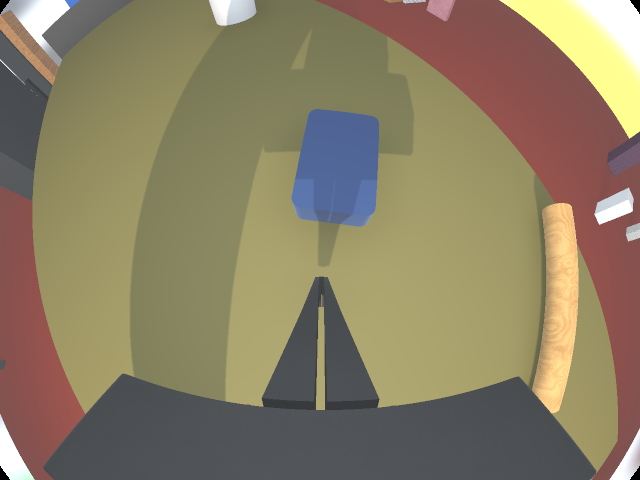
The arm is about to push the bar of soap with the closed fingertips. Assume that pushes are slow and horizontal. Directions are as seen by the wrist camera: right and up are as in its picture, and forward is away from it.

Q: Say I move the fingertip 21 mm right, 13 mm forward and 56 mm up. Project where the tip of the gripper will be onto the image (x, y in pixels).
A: [350, 202]

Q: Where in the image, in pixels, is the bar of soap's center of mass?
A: [338, 164]

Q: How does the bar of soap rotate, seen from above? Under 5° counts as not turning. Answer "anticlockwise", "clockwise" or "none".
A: anticlockwise

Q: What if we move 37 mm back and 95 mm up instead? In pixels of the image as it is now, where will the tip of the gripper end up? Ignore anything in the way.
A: [321, 123]

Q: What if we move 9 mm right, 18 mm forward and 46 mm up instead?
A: [333, 217]
